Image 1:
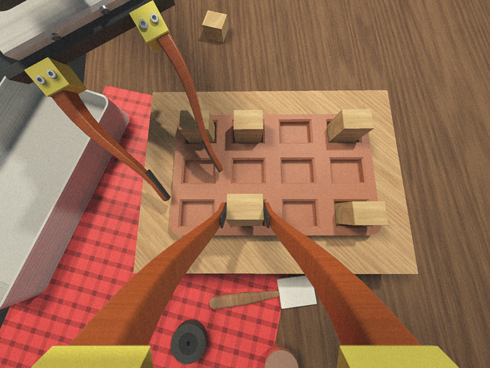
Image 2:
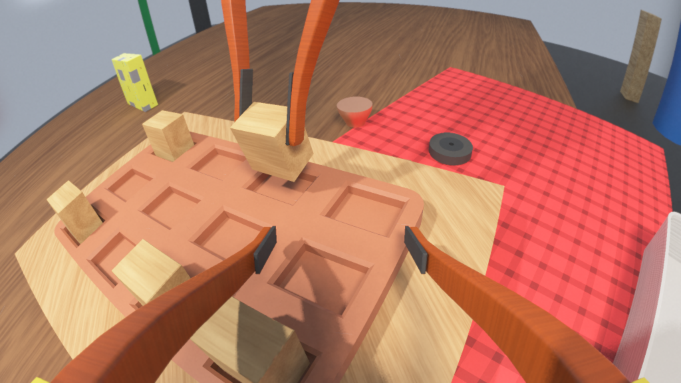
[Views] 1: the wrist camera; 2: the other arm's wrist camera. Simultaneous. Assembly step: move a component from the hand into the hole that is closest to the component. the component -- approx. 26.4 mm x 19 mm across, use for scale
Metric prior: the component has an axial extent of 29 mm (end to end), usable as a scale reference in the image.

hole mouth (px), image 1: [248, 213]
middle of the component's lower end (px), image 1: [244, 214]
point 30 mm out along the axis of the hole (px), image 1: [248, 213]
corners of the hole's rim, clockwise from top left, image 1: [232, 201], [264, 201], [265, 226], [231, 226]
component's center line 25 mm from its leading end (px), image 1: [244, 207]
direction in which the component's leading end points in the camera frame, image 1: [0.00, 0.37, 0.93]
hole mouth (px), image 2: [280, 180]
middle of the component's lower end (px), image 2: [282, 162]
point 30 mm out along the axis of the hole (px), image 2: [269, 131]
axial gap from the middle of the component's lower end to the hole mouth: 12.0 mm
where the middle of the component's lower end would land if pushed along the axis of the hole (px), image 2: [286, 180]
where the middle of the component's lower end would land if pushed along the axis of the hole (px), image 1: [245, 214]
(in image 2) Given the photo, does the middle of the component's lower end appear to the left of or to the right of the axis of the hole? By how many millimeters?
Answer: right, 3.1 mm
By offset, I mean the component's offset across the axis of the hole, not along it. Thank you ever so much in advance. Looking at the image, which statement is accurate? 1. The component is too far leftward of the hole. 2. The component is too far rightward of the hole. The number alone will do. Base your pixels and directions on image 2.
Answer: 2
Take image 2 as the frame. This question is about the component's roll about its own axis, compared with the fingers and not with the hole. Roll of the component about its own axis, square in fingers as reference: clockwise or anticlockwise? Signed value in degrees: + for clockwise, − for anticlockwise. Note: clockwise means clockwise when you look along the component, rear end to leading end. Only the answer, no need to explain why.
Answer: 0
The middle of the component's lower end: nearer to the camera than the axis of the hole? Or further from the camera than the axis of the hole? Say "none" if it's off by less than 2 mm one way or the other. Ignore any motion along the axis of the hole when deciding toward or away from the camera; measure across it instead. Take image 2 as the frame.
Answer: none
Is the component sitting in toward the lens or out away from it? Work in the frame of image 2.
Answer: in
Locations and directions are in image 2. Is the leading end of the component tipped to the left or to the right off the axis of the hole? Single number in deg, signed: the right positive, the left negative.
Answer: 9
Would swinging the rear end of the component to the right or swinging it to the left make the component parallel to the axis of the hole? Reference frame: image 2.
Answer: right
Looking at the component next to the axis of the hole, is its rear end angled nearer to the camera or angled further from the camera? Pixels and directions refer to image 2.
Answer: nearer
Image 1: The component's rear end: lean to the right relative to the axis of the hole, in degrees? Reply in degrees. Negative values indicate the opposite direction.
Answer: 1
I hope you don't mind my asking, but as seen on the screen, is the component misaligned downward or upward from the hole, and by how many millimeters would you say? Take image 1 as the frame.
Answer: Downward, 1.1 mm
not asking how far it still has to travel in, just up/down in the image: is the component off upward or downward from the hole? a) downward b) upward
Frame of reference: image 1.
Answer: a
